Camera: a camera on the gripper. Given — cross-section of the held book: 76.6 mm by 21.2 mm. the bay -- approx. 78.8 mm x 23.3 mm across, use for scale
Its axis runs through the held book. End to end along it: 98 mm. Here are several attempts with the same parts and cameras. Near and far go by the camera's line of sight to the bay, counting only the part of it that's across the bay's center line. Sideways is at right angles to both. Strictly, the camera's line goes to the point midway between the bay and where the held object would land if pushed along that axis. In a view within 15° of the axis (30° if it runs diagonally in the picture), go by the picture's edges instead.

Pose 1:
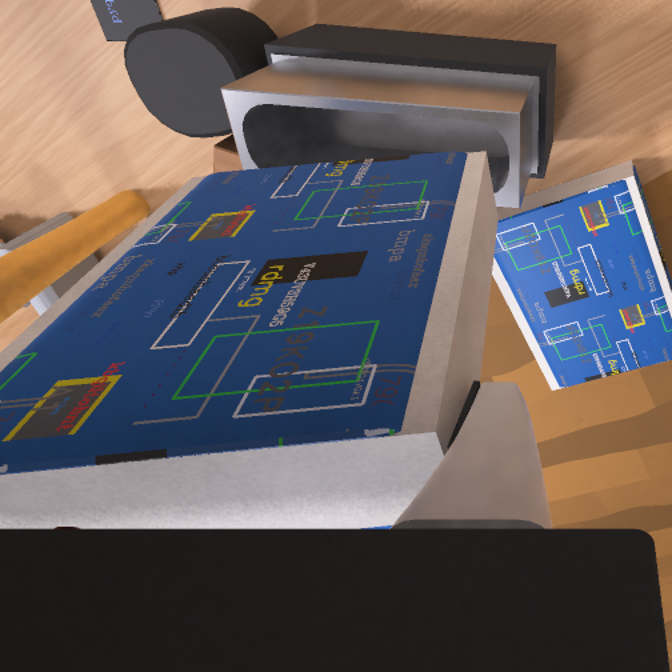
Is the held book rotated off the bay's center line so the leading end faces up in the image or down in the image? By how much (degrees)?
up, 2.8°
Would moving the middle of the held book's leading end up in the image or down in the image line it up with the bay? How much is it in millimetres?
up, 3.6 mm
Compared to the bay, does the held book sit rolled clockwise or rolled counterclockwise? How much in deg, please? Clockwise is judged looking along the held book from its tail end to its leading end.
counterclockwise, 7.9°
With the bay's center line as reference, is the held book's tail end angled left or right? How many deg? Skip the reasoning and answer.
right, 5.3°

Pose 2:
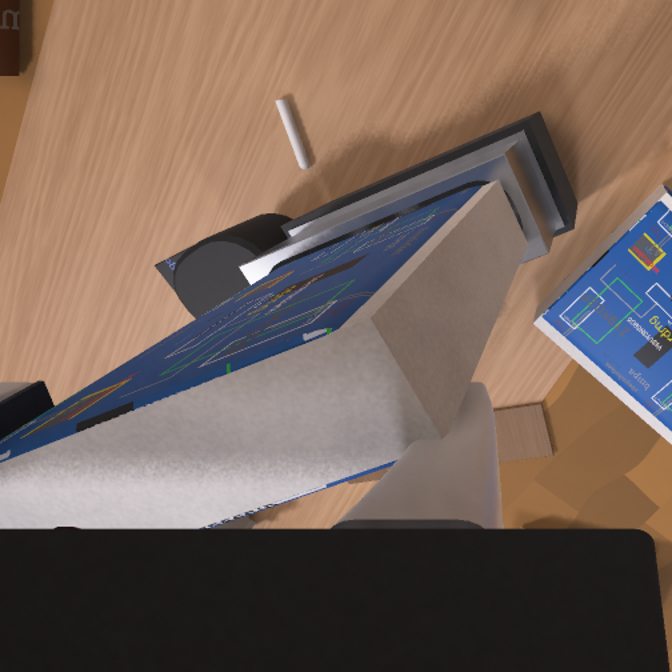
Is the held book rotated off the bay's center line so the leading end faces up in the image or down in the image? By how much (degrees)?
up, 0.1°
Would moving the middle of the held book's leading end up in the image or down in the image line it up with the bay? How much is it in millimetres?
down, 0.1 mm
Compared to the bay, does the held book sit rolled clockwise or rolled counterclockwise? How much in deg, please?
0.0°
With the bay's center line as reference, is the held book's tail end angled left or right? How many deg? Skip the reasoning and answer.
left, 0.4°

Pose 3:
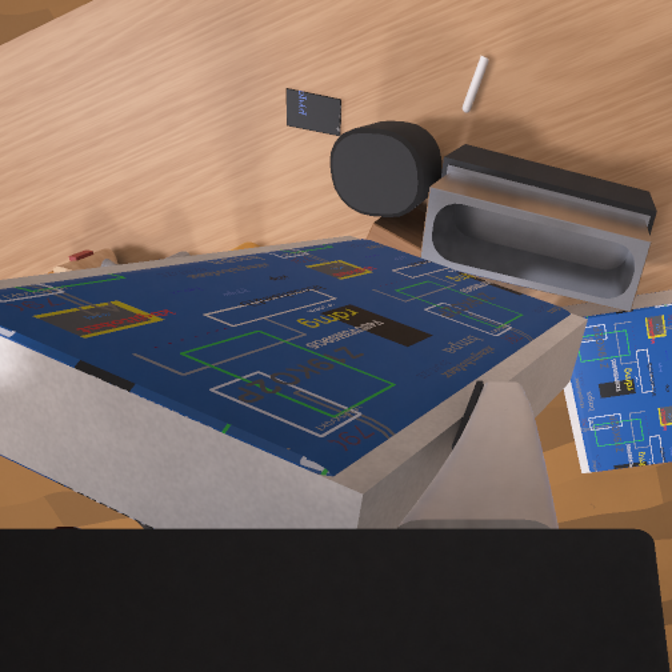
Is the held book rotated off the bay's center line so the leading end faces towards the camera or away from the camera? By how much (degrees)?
away, 2.3°
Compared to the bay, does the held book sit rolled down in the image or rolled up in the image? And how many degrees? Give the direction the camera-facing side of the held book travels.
down, 0.5°
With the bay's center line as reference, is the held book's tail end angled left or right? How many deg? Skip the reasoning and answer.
left, 17.8°

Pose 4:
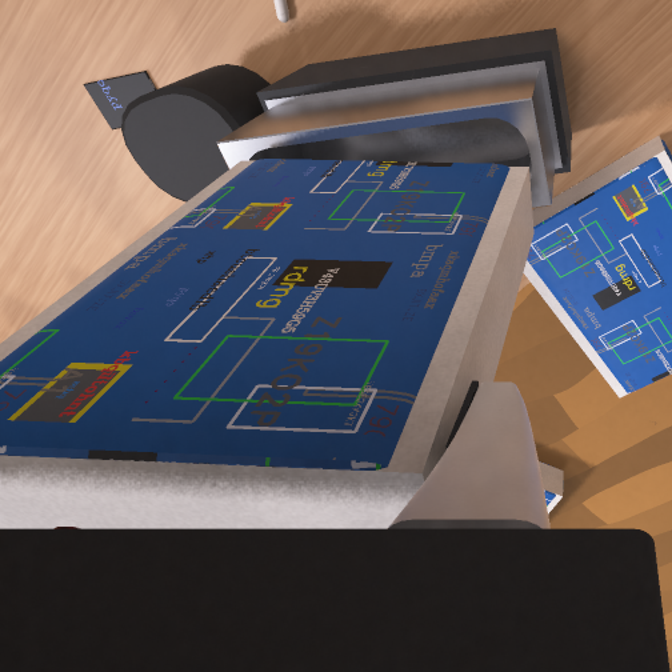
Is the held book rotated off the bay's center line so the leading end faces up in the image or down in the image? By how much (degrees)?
up, 3.5°
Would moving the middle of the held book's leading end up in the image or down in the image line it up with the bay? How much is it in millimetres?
up, 3.2 mm
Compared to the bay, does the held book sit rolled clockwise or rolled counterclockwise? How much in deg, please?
clockwise, 7.4°
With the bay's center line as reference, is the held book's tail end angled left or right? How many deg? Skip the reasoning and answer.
left, 4.3°

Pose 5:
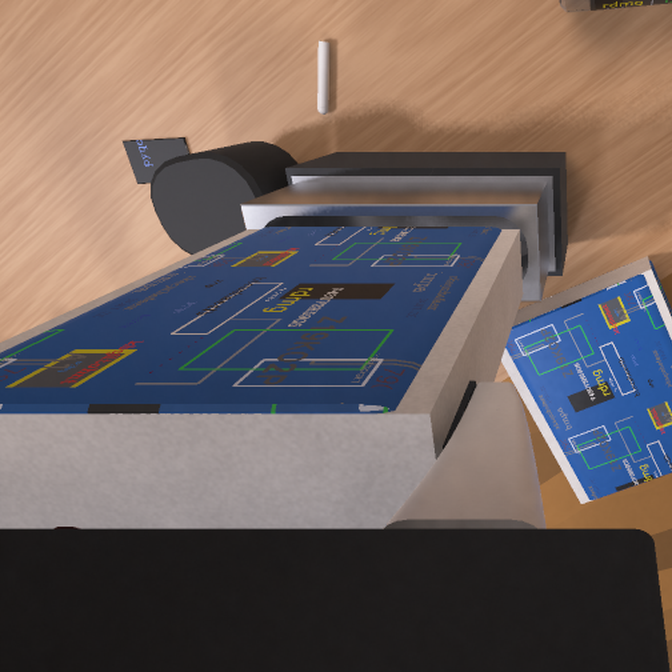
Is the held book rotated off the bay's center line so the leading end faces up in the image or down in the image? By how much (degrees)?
0.0°
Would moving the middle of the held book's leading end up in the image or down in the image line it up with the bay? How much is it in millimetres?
0.0 mm
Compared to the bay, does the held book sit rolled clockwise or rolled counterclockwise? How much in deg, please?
0.0°
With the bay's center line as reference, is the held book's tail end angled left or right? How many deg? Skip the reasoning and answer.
0.0°

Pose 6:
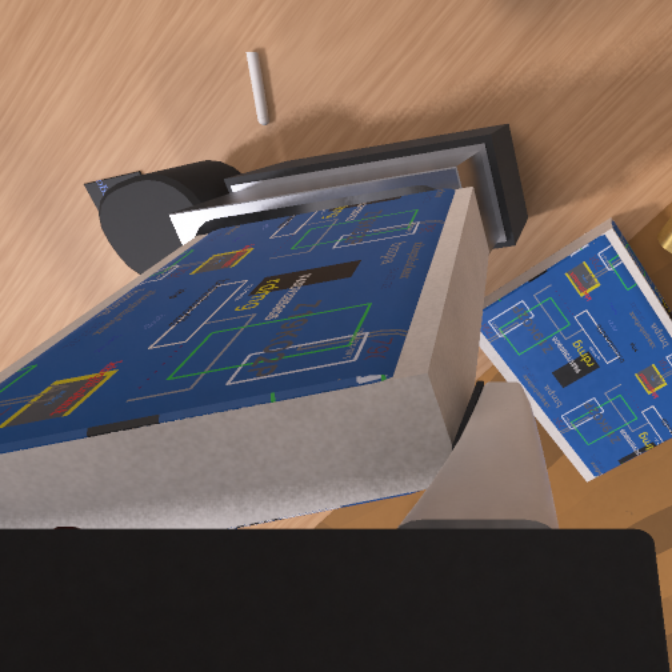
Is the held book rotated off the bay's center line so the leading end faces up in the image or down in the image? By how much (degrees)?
up, 4.3°
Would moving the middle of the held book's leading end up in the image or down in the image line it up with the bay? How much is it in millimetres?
down, 1.4 mm
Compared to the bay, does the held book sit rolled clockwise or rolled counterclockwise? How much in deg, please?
clockwise, 0.3°
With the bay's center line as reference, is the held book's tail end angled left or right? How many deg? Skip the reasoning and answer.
right, 6.9°

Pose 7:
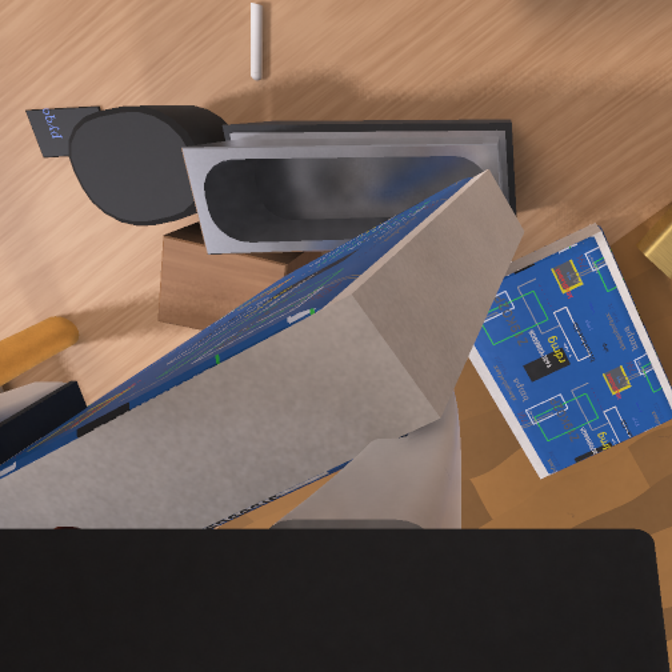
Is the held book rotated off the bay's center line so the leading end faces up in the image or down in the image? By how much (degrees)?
up, 2.6°
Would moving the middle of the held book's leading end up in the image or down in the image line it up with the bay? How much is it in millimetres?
up, 16.3 mm
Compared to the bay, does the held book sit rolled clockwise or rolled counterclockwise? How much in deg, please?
counterclockwise, 27.1°
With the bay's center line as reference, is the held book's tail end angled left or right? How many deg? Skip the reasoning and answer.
left, 7.8°

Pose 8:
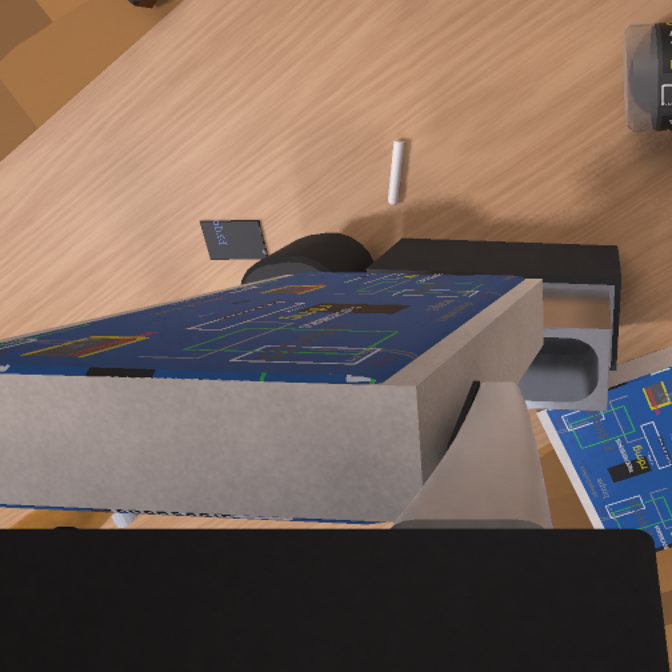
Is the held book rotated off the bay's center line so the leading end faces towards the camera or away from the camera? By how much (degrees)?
away, 6.9°
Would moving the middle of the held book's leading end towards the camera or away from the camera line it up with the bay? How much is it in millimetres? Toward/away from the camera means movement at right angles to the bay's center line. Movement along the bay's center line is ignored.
away, 12.7 mm
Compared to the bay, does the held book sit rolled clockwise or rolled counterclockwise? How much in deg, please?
counterclockwise, 2.1°
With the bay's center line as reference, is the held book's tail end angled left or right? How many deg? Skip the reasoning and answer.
left, 9.1°
